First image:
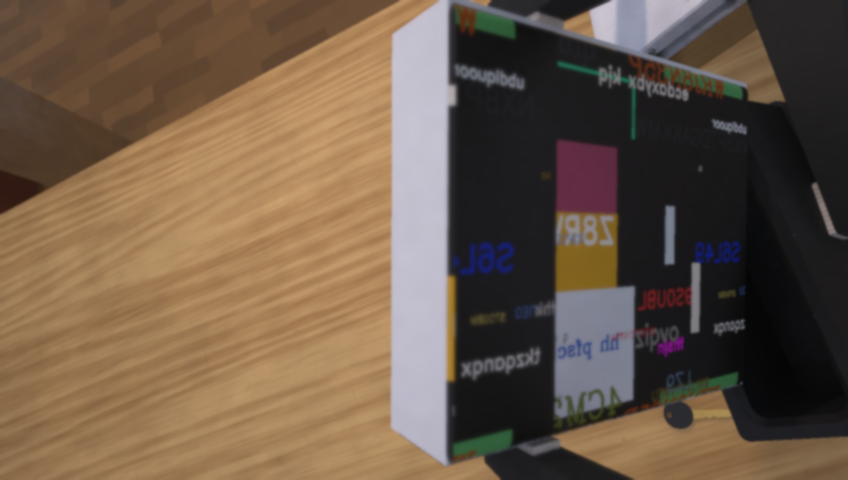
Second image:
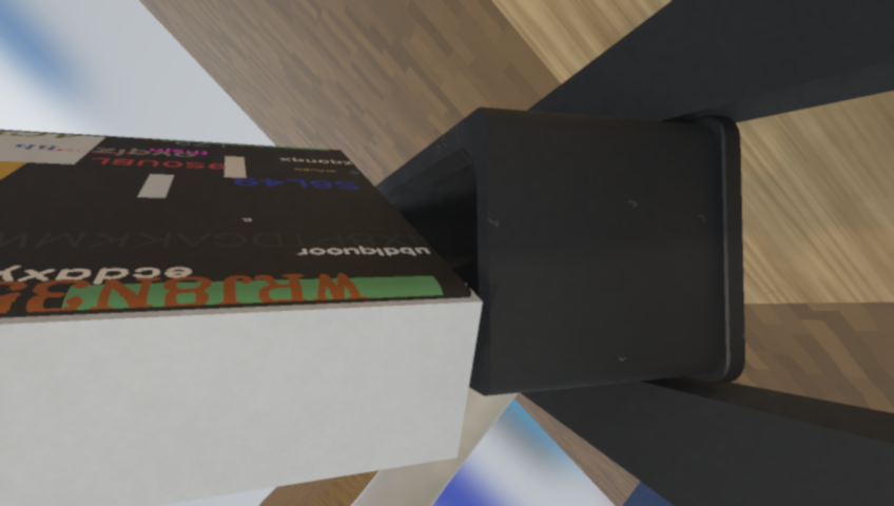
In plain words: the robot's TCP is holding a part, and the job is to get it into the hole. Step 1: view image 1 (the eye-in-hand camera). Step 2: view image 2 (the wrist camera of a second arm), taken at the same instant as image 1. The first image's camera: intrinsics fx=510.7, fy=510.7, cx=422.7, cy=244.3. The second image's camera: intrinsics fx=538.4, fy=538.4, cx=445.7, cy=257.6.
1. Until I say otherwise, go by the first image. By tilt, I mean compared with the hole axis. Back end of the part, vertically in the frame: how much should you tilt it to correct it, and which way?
3°, down

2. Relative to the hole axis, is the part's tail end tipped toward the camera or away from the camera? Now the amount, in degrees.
away, 1 deg

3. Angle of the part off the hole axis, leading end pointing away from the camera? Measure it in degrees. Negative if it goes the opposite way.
-1

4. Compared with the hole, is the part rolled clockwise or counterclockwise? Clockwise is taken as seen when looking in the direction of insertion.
clockwise

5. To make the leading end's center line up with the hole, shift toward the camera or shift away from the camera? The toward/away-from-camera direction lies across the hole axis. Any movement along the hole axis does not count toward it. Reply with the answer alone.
toward

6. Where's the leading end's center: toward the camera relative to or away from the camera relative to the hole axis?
away

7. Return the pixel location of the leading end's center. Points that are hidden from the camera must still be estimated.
(706, 236)

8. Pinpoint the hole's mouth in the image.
(733, 268)

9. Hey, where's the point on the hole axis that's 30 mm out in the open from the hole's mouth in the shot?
(676, 277)

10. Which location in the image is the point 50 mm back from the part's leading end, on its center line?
(595, 235)

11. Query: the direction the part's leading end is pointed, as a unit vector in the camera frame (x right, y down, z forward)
[0.86, -0.01, 0.52]

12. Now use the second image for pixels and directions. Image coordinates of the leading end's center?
(380, 253)

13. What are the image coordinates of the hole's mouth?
(397, 257)

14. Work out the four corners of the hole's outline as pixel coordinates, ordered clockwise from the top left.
(362, 215), (470, 156), (474, 347), (363, 303)

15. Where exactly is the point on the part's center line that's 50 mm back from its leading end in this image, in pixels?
(67, 256)

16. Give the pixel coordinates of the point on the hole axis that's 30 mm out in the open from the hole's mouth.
(247, 259)

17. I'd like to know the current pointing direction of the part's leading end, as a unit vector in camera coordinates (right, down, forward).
[0.93, -0.01, 0.37]

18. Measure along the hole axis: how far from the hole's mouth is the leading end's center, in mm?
5.8 mm

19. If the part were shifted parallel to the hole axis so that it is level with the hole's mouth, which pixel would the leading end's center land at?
(410, 253)

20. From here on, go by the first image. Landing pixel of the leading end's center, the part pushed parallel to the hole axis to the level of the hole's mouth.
(716, 235)

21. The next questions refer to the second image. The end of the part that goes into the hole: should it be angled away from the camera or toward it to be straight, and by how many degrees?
Toward the camera, 3°

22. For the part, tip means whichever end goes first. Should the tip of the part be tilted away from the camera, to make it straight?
No

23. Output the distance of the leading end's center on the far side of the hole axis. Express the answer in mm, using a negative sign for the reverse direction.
-11.1

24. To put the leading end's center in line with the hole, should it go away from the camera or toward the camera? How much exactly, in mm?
away, 11.1 mm
